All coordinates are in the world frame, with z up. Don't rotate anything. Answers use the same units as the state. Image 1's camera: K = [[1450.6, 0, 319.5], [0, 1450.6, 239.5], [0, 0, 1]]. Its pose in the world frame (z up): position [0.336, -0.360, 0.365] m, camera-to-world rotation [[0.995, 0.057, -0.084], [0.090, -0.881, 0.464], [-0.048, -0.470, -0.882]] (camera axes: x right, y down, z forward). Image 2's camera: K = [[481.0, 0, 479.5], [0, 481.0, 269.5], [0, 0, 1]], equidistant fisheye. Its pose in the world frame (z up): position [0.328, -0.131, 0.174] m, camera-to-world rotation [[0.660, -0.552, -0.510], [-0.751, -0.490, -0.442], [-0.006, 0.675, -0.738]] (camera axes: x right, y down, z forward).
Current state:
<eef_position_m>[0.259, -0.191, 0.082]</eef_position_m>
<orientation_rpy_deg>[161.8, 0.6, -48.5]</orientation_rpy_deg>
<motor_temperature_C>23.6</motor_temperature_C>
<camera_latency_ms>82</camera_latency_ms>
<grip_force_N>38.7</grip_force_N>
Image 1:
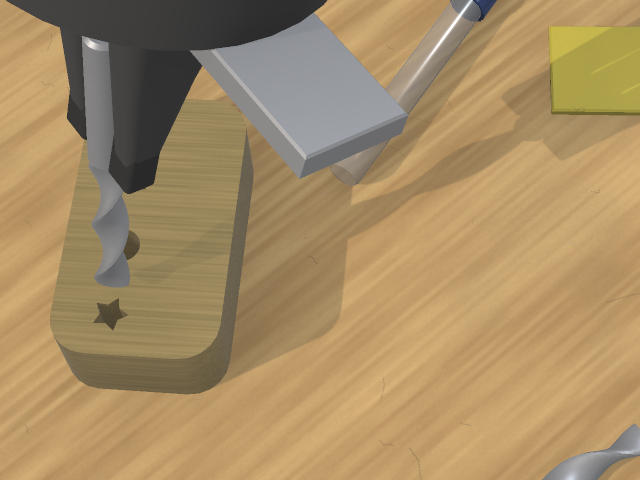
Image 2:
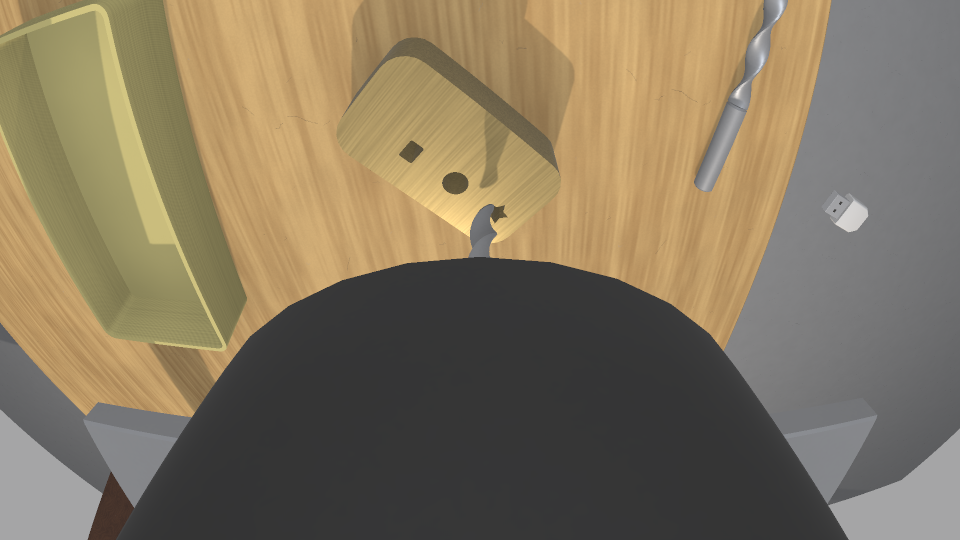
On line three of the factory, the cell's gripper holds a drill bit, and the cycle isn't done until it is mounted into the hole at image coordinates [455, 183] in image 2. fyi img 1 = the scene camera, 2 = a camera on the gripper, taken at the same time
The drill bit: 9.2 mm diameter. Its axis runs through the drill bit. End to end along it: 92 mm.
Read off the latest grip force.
38.7 N
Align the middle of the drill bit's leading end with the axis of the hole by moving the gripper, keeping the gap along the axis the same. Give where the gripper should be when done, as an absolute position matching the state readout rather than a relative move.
[0.258, -0.177, 0.082]
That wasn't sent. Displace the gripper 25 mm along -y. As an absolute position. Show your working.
Now at [0.259, -0.191, 0.082]
Move by [0.000, -0.025, 0.000]
x: 0.259 + 0.000 = 0.259
y: -0.191 - 0.025 = -0.216
z: 0.082 + 0.000 = 0.082
Answer: [0.259, -0.216, 0.082]
